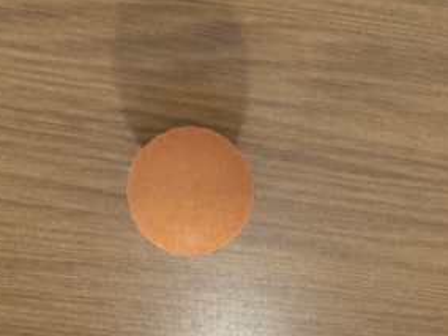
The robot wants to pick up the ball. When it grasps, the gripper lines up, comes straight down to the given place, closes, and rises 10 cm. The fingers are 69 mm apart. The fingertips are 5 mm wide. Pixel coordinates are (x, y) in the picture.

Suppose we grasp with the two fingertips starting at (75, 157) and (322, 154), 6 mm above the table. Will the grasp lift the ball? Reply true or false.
true
